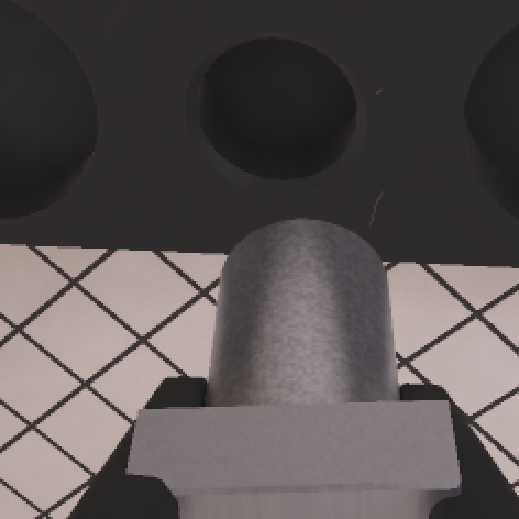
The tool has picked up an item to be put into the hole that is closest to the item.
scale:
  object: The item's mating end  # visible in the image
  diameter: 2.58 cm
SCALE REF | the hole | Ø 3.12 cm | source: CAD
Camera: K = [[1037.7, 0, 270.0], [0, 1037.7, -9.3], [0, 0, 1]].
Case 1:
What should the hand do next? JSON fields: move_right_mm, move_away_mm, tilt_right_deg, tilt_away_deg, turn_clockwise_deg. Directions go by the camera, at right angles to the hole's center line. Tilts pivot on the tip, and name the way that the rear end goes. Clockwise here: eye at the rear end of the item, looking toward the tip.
{"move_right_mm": -10.6, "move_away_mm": -2.4, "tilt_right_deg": -6, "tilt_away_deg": -1, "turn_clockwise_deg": 0}
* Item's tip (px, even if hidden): (303, 279)
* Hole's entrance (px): (275, 116)
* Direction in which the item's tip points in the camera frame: [0.03, -0.42, 0.91]
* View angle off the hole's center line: 31°
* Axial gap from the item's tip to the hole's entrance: 41.5 mm
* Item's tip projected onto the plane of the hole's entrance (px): (327, 139)
